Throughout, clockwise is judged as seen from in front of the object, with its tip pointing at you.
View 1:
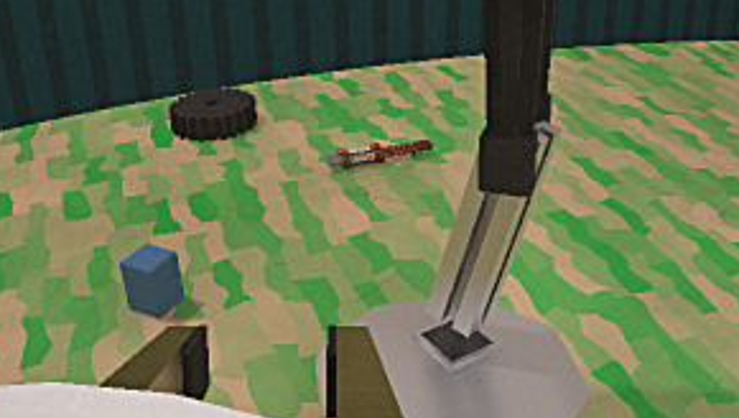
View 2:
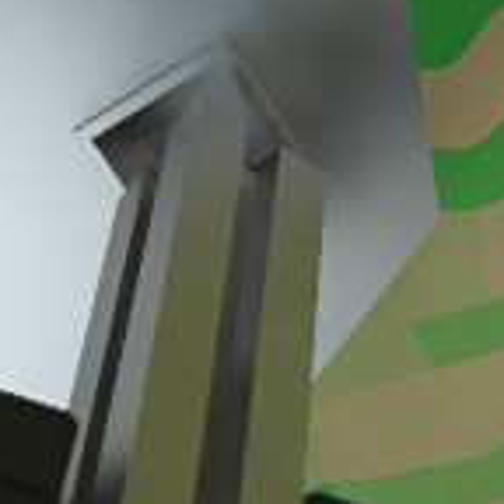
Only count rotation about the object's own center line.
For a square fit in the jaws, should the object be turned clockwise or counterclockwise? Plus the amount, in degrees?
Clockwise, 16°
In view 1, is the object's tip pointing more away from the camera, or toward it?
Away
